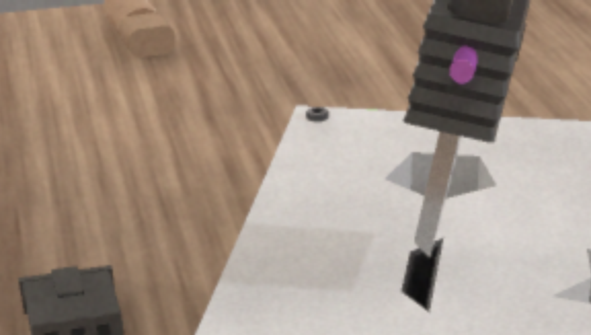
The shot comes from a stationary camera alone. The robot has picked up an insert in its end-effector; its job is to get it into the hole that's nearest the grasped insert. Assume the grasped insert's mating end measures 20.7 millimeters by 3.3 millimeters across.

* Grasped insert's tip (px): (428, 227)
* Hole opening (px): (421, 272)
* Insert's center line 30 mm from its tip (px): (468, 57)
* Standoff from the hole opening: 7.1 mm
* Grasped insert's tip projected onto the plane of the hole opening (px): (426, 264)

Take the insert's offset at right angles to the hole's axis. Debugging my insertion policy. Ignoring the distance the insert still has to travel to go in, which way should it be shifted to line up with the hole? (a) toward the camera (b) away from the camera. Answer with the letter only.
a

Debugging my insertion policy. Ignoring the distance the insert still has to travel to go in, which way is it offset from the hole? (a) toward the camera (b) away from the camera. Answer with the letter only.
b

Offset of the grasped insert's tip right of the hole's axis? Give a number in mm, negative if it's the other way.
0.8
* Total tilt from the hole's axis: 9 deg
